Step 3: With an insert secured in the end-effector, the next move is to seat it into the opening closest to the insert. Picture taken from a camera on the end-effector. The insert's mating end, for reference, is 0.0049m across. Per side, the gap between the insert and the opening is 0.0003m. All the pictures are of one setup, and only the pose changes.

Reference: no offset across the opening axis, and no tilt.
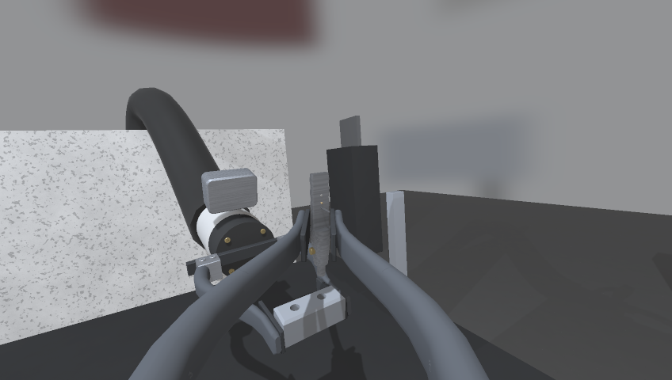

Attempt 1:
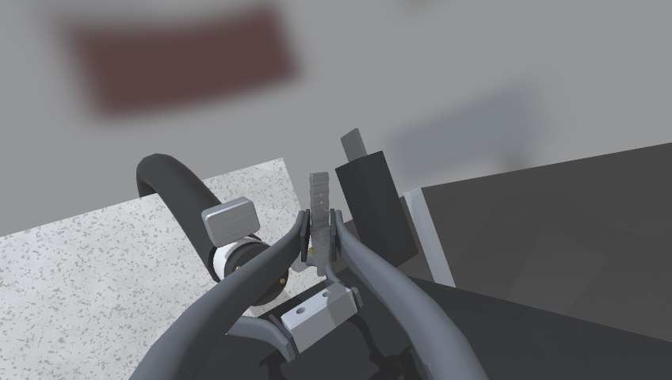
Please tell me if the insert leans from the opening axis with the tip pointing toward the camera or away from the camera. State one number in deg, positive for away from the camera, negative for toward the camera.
7.9
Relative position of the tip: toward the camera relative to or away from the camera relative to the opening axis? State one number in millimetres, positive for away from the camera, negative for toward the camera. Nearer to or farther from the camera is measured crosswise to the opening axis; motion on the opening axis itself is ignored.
2
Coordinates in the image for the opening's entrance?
(326, 293)
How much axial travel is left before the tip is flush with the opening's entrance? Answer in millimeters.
12 mm

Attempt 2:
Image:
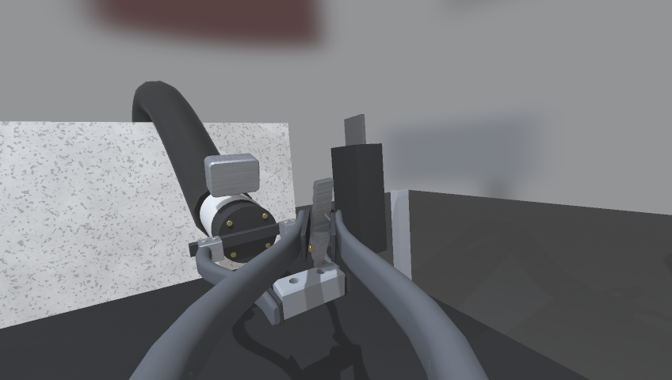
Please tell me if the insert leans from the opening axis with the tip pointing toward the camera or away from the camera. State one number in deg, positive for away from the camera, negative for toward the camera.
16.6
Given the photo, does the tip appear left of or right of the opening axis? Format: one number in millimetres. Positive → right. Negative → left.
-2
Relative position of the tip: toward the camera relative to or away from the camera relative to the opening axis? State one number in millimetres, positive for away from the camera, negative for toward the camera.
6
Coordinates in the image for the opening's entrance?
(321, 271)
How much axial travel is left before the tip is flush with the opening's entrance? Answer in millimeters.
1 mm

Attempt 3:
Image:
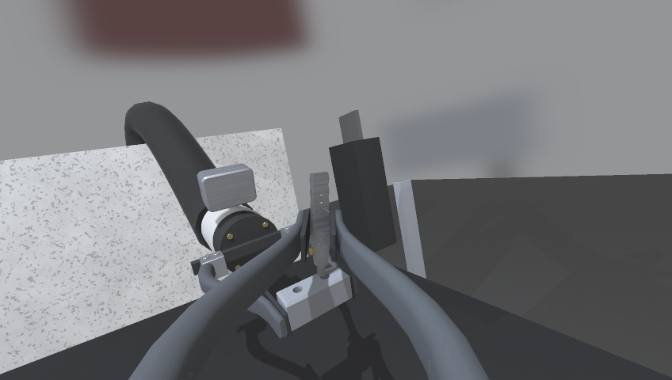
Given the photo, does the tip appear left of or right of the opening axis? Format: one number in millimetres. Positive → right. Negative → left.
-2
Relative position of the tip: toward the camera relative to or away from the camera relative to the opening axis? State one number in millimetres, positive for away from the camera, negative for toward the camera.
2
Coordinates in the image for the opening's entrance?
(324, 276)
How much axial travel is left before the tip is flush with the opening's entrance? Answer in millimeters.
0 mm

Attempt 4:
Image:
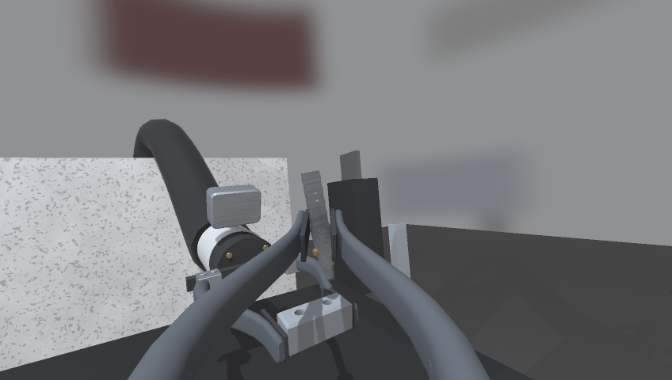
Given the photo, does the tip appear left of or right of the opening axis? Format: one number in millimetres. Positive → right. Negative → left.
1
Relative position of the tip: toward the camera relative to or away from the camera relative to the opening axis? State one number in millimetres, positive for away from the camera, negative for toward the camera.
0
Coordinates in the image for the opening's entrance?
(327, 302)
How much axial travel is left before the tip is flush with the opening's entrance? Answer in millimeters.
15 mm

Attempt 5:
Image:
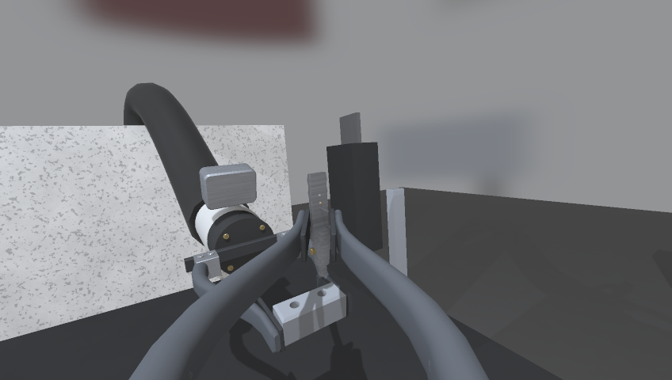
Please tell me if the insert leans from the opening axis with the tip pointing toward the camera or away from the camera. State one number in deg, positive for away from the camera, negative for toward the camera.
-0.6
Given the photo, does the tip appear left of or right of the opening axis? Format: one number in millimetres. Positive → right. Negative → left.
1
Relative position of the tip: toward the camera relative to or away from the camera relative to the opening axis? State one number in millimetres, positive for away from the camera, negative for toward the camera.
3
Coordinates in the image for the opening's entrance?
(321, 293)
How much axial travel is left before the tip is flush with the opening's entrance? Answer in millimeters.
11 mm

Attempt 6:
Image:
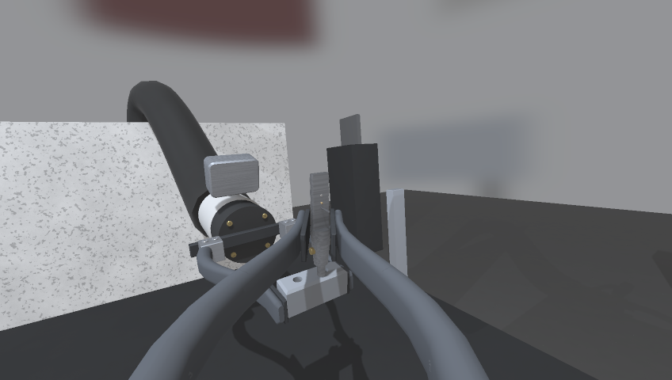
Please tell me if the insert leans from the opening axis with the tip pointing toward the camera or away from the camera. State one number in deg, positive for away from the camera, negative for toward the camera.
0.0
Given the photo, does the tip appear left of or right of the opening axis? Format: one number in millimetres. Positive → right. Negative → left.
-2
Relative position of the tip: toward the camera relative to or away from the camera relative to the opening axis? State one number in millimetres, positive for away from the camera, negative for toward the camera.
-5
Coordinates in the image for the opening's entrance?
(323, 270)
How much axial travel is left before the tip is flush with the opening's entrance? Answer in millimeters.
1 mm
